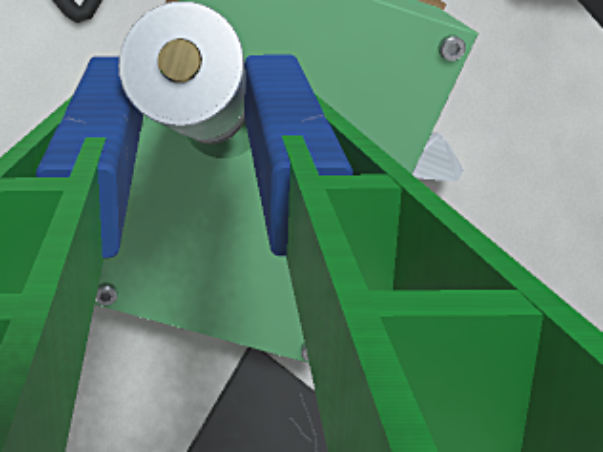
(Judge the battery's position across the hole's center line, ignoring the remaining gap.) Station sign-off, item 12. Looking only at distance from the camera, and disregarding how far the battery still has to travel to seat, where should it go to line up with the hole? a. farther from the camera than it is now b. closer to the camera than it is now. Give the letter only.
a
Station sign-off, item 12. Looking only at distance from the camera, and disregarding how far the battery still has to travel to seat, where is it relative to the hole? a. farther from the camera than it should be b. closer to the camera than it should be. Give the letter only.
b
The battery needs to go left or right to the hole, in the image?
Right
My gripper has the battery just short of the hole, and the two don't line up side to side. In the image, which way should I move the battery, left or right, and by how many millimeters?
Right, 2.9 mm
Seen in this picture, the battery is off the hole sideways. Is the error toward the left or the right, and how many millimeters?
Toward the left, 2.9 mm
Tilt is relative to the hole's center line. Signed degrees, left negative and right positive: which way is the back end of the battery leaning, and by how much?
-3°
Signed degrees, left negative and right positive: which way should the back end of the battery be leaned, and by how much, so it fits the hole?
+3°
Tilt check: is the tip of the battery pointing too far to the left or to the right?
right
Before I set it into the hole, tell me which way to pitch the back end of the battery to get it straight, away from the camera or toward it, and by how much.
Away from the camera by 31°
